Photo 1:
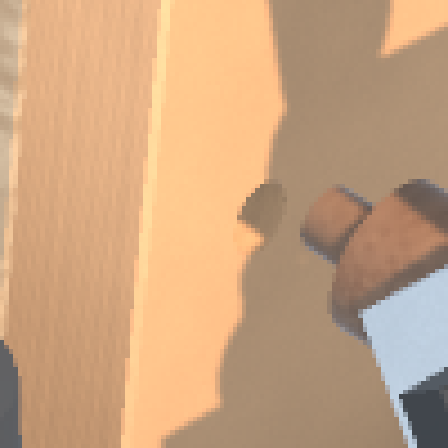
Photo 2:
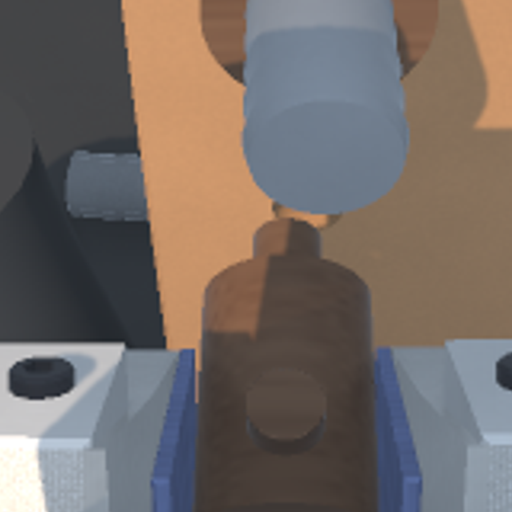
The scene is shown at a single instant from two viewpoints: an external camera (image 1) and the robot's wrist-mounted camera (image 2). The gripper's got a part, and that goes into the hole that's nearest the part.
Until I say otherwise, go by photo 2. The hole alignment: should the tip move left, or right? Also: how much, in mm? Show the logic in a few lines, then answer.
Tip at (287, 237), hole at (308, 207)
Gap along the axis ≈ 10.3 mm
Pushed straight in, it lands at (286, 173)
Its miss has a component of 21.2 px left
Scale that way ≈ 8.32 px/mm
Offset = 21.2 / 8.32 = 2.5 mm
=> 2.5 mm right

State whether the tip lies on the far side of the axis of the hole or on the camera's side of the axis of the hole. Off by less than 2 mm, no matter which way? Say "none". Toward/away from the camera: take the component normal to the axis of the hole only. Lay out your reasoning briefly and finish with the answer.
Photo 2: tip at (287, 237), hole at (308, 207)
Photo 1: tip at (323, 215), hole at (259, 218)
Let g be the gap along the axis, d the offset away from photo 2's camera, and s the offset to the right in photo 2
s ≈ -2.6 mm
In photo 2 it looks 3.3 mm out along the axis: 0.72 g + 0.7 d + 0.01 s = 3.3
In photo 1 it looks -3.2 mm across the axis (down is positive): 0.8 d - 0.59 s = -3.2
Solving: g = 10.4 mm, d = -5.9 mm
=> Camera's side

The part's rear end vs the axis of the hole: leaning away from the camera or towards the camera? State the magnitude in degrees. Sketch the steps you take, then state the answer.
If it were straight, the part would be seen about 47° from end-on
It's seen about 54° from end-on
Its rear end leans 54 - 47 = 7° away from the camera, so its tip points towards the camera
=> 7 degrees away
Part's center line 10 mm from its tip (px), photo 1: (395, 261)
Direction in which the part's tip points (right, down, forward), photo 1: [-0.70, -0.47, 0.54]
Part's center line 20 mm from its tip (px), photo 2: (286, 395)
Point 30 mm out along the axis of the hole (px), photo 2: (313, 412)
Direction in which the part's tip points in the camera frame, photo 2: [0.02, -0.81, 0.59]
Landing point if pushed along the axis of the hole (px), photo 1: (249, 179)
